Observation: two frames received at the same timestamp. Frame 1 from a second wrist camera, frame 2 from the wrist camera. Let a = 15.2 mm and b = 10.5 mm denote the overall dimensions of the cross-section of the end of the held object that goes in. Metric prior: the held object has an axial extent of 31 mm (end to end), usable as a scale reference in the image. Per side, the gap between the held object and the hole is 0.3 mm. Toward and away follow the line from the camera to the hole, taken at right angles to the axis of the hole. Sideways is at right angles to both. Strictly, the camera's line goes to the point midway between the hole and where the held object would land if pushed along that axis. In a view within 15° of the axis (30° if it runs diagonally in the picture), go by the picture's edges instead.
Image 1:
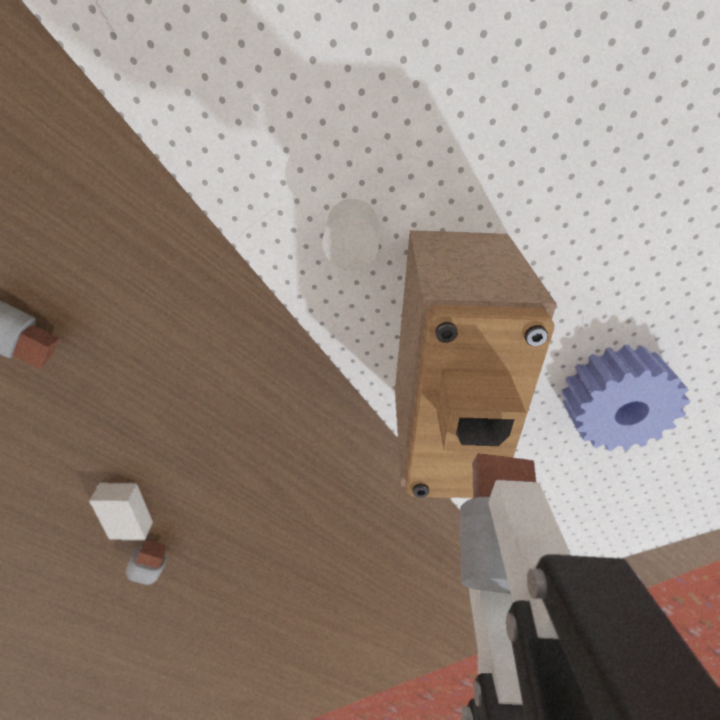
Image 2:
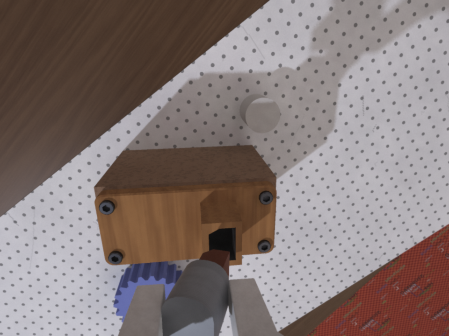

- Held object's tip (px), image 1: (500, 463)
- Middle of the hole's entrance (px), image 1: (483, 432)
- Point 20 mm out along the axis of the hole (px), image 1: (499, 488)
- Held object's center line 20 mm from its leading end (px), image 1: (505, 538)
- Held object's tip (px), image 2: (216, 266)
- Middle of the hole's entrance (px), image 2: (222, 245)
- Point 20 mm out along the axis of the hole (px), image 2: (228, 279)
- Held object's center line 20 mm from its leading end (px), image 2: (199, 302)
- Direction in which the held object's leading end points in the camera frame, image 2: [0.23, -0.25, 0.94]
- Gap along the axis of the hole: 8.6 mm
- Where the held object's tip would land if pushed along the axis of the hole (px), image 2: (214, 253)
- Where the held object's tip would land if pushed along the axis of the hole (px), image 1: (493, 441)
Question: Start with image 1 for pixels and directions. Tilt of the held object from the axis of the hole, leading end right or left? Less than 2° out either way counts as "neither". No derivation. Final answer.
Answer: Right
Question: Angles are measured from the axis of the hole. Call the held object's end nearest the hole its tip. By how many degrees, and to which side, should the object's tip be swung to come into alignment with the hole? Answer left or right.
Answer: 12 degrees, left
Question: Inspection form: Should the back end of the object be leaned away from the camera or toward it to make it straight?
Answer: The back end should be leaned 16° toward the camera.
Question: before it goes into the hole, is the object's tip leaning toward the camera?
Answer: yes
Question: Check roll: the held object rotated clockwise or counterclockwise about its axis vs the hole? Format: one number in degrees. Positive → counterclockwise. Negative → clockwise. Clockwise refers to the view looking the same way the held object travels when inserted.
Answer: -2
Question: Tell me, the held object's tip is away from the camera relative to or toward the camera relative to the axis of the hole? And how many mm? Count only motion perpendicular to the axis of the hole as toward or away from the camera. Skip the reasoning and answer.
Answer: 4.5 mm away
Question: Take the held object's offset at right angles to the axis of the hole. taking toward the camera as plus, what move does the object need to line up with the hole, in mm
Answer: +4.5 mm
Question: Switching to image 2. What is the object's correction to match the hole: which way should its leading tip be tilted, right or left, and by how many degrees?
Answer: Left, 19 degrees
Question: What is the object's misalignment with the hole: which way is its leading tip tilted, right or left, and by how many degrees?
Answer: Right, 19 degrees
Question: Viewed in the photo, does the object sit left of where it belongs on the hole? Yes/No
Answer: Yes
